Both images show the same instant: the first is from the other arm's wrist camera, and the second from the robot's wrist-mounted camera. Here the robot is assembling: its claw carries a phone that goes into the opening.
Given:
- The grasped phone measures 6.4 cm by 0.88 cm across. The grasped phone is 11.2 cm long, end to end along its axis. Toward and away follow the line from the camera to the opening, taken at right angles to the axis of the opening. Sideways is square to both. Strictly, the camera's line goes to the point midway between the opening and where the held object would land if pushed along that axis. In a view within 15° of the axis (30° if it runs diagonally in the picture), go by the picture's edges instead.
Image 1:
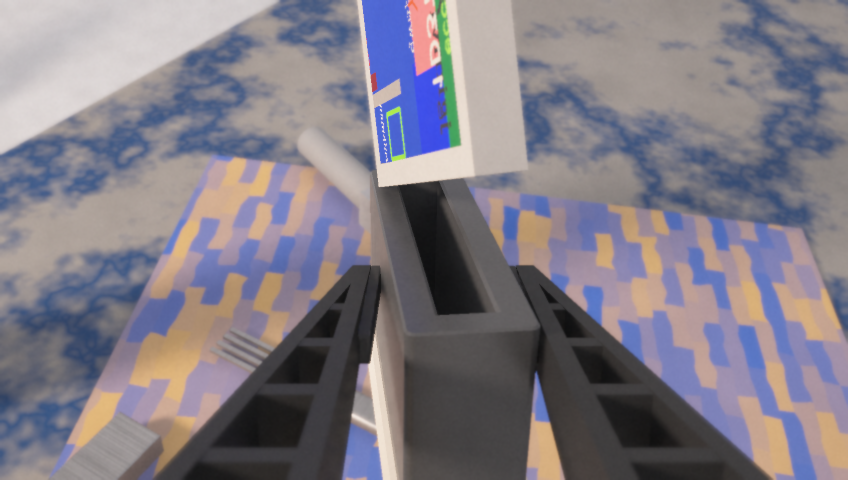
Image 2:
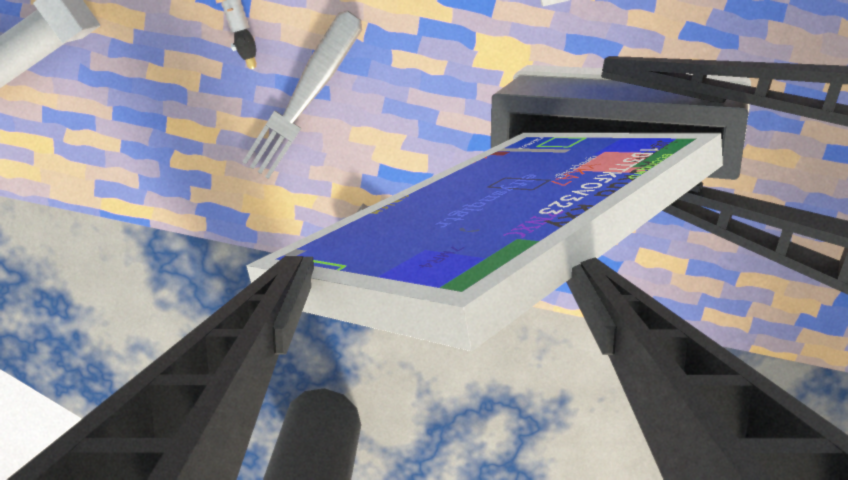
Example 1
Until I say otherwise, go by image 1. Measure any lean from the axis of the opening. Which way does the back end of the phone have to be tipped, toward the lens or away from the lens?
Toward the lens
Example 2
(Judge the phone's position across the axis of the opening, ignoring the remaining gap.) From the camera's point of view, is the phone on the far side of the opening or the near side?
The near side
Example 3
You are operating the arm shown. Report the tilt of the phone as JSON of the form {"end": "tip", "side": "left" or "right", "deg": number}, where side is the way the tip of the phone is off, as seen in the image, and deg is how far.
{"end": "tip", "side": "right", "deg": 8}
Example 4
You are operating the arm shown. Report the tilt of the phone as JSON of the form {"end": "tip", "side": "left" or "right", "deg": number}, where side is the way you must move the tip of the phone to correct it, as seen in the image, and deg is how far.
{"end": "tip", "side": "left", "deg": 8}
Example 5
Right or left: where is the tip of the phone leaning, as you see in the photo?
right
